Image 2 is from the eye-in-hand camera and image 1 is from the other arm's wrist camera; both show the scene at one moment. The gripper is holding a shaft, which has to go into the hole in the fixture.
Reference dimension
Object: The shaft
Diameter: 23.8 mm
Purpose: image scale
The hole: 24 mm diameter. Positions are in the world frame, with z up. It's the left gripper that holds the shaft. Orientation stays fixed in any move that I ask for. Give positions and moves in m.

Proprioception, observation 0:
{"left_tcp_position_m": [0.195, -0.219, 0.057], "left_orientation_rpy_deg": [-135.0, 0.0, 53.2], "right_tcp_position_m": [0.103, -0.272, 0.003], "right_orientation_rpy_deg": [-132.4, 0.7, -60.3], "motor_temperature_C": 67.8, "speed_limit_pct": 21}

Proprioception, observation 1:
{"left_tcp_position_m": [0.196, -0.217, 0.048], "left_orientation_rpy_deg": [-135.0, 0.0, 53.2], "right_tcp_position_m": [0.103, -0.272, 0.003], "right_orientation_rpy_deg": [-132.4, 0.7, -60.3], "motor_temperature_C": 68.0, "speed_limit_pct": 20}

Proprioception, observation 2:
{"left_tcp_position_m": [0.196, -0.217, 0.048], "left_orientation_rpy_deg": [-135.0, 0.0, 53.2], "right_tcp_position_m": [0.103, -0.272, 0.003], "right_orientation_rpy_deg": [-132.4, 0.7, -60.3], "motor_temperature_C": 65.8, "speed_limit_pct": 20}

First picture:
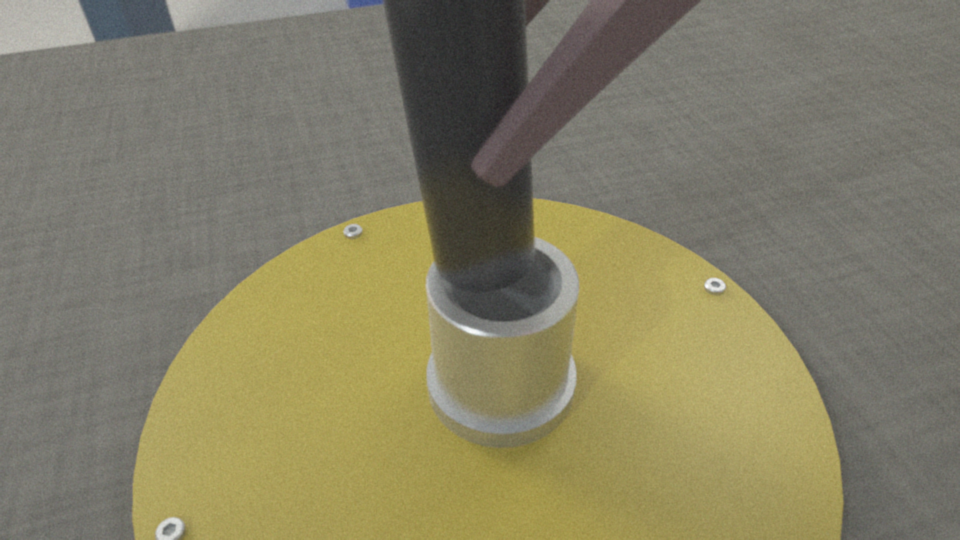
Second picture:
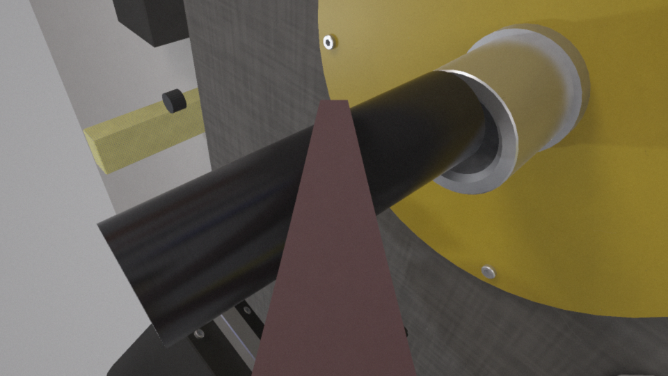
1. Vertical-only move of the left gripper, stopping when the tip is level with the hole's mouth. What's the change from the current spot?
[0.000, 0.000, -0.003]

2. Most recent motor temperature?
65.8 C
